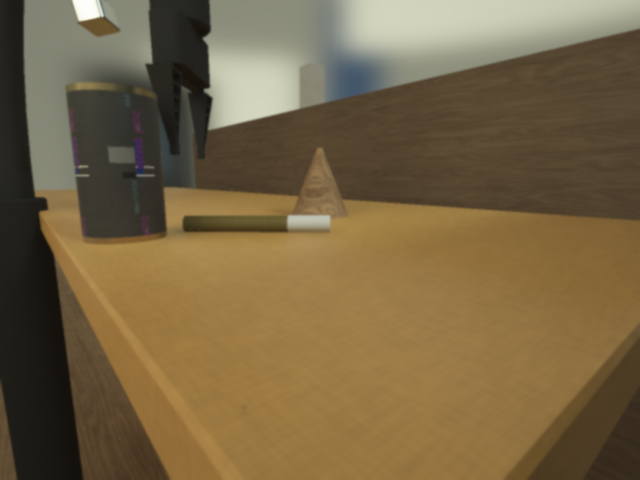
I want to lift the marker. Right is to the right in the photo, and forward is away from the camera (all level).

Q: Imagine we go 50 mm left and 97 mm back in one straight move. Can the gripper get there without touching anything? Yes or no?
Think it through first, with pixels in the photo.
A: Path of the gripper's tip: (189, 156) to (91, 151)
Height above the table: 75 mm to 75 mm
After 9 mm, a finger hits the can at (148, 99).
Answer: No
